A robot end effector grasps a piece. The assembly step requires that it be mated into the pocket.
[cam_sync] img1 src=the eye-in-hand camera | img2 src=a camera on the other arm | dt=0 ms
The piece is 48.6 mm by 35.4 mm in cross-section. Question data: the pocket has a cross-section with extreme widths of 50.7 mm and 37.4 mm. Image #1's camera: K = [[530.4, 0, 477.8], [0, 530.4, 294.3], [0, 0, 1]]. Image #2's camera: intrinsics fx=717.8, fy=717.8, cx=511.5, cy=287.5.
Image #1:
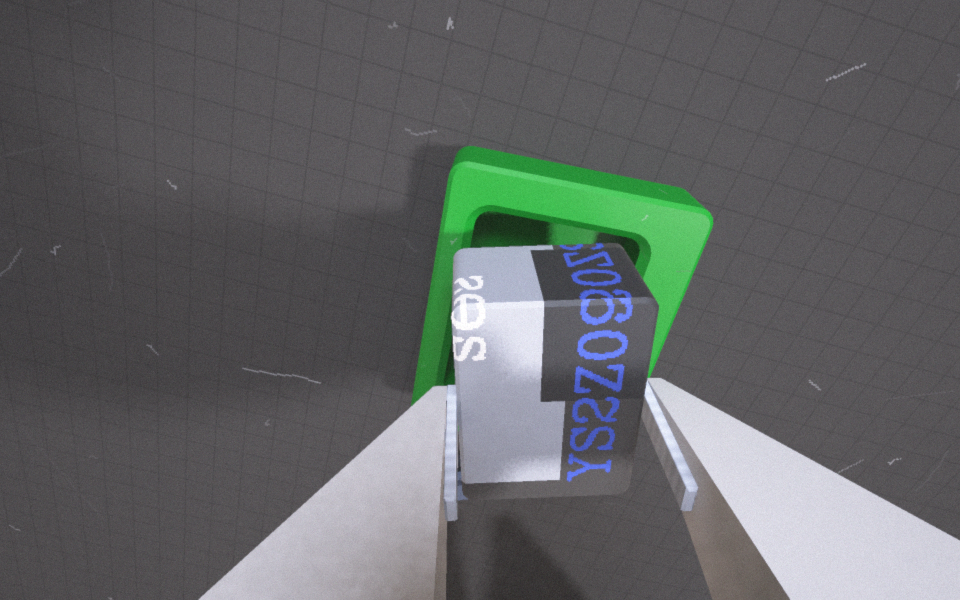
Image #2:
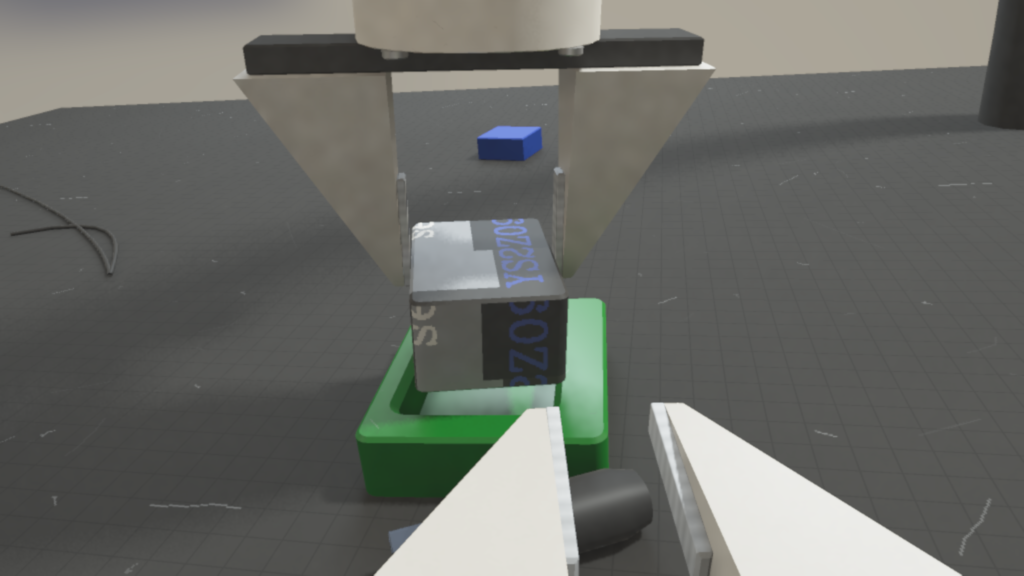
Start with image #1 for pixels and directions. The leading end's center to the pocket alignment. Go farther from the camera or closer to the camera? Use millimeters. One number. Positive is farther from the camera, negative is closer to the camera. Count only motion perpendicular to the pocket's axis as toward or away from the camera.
0

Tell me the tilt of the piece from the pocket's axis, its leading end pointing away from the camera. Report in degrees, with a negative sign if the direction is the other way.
-3

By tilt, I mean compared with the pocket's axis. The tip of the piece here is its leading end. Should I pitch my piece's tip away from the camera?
Yes.

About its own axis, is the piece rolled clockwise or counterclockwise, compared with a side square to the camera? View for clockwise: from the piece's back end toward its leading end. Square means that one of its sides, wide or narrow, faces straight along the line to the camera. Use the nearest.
clockwise

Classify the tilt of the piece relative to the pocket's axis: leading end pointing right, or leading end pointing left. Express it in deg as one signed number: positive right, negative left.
-4

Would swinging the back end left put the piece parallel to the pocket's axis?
yes

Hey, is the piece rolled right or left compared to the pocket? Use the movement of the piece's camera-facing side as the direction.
left
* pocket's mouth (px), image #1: (534,326)
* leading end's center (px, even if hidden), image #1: (535,341)
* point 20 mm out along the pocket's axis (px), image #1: (540,377)
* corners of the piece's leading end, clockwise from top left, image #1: (456,250), (620,244), (600,416), (465,421)
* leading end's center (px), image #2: (484,337)
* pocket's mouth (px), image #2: (487,355)
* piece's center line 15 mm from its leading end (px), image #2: (483,286)
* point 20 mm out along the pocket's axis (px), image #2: (480,287)
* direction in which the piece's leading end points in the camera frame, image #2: [0.00, 0.90, 0.45]
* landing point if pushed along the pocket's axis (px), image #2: (486,356)
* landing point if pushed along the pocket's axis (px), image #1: (534,328)
